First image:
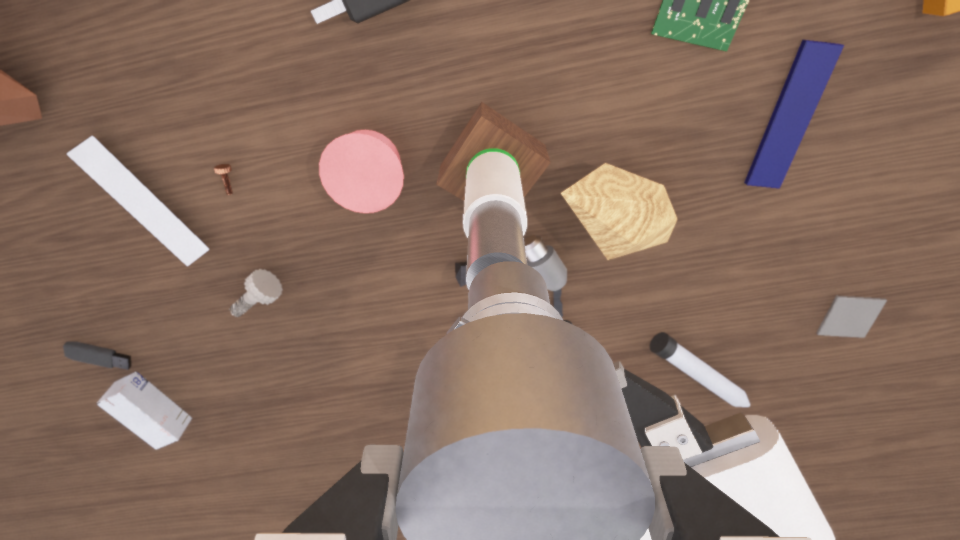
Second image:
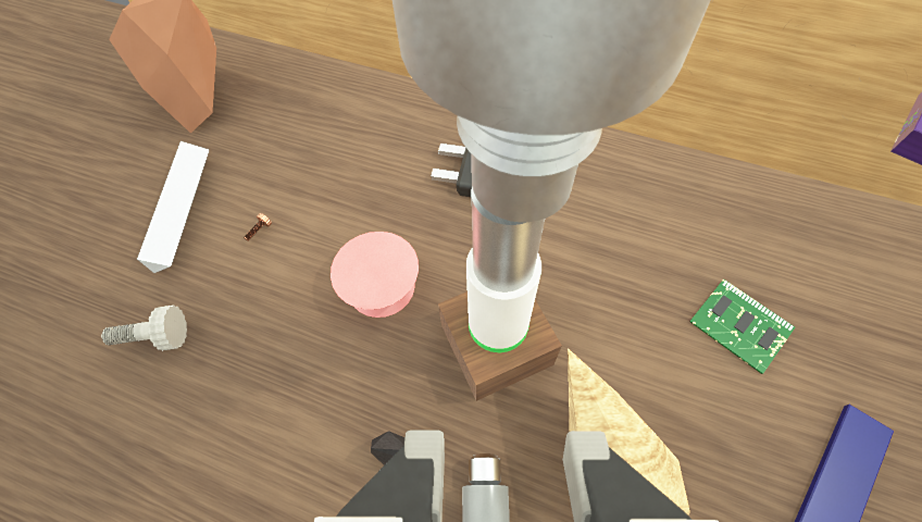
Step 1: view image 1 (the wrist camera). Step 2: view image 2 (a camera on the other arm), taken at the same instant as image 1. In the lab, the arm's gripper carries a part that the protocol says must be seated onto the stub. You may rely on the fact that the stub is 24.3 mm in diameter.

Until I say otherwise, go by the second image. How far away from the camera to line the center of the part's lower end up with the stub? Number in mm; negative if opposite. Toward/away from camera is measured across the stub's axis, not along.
2.2
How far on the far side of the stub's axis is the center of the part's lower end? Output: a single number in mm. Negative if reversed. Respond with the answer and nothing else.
-2.2
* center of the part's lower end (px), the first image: (508, 294)
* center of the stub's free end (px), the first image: (497, 279)
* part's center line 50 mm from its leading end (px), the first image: (515, 393)
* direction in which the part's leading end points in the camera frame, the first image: [0.01, -0.53, 0.85]
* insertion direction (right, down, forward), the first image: [0.01, -0.53, 0.85]
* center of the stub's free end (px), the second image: (510, 192)
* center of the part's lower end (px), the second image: (521, 181)
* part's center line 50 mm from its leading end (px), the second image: (539, 29)
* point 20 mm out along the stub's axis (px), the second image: (514, 148)
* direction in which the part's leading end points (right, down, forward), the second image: [0.03, 0.48, 0.87]
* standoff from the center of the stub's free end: 8.8 mm
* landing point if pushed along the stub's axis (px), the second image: (519, 199)
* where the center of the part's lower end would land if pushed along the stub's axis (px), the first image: (507, 281)
